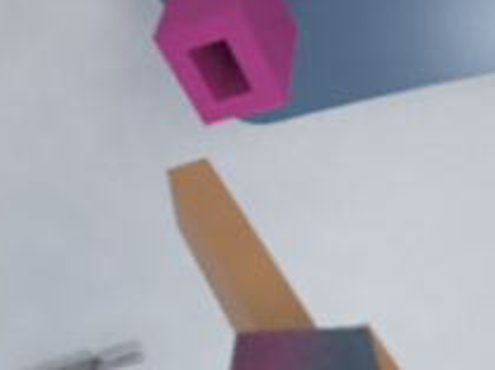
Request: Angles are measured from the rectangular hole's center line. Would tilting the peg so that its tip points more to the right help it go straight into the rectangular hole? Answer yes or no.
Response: yes
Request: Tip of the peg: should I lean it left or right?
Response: Right.
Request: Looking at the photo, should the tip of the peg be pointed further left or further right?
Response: It should be pointed further right.
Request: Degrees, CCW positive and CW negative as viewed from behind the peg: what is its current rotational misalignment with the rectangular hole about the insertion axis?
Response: -19°
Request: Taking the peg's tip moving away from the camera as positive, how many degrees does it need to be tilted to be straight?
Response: -15°
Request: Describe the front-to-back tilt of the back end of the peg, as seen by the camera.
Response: Leaning toward the camera
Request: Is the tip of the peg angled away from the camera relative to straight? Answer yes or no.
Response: yes
